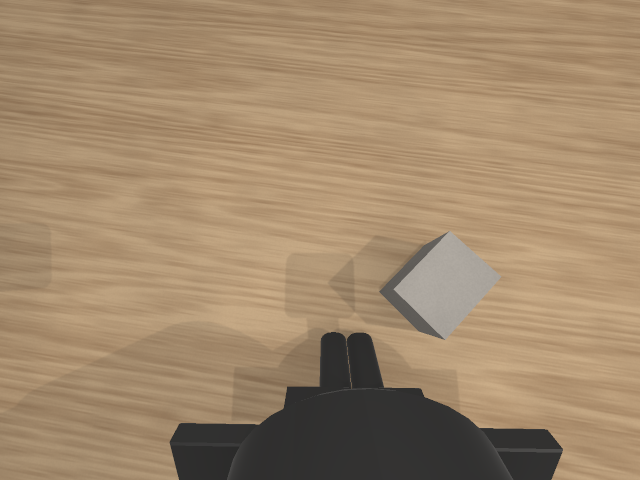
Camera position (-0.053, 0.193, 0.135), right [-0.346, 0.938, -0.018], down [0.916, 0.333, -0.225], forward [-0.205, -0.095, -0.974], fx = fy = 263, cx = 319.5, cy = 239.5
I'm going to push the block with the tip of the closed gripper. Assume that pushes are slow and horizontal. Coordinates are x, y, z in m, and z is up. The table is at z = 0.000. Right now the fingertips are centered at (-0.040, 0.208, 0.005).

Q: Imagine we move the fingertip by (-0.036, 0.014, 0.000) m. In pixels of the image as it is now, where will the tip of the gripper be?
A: (397, 276)

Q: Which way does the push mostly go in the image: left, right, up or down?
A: up

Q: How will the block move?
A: It slides, and turns clockwise by about 25° (seen from above).
